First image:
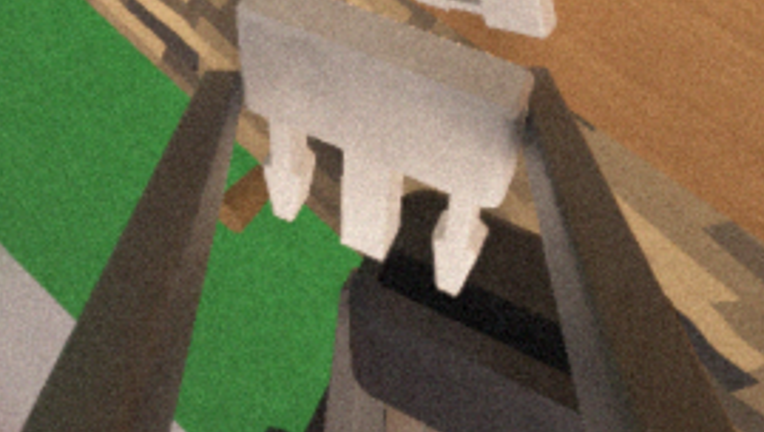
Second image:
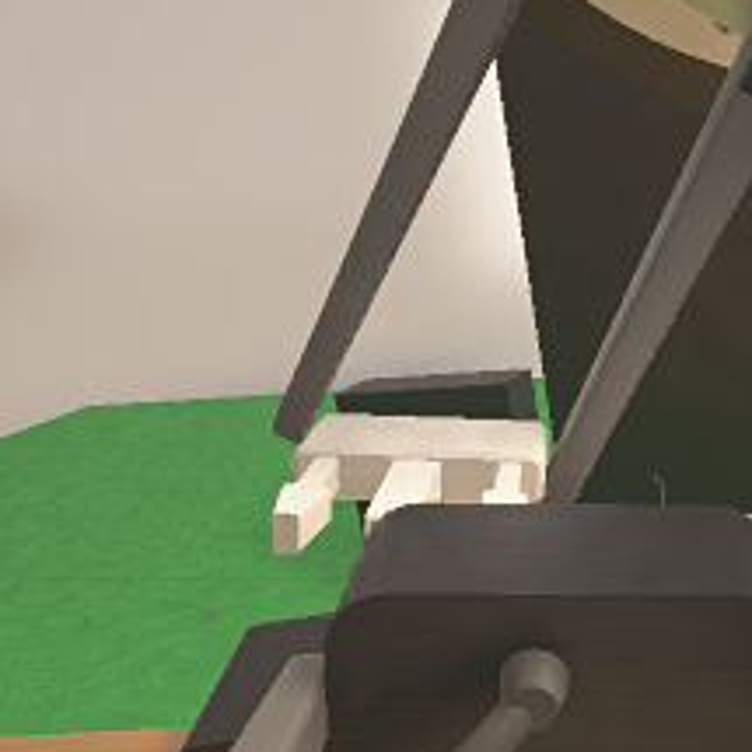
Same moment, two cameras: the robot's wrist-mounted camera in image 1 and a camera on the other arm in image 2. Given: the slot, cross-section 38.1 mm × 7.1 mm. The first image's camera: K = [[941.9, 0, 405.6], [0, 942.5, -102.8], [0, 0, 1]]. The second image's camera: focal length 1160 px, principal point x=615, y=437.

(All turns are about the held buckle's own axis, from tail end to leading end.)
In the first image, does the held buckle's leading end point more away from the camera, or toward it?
Away
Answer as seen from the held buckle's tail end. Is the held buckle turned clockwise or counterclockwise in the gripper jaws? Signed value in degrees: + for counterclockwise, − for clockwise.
-25
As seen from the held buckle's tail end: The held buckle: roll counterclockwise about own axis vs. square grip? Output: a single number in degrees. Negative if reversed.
-25
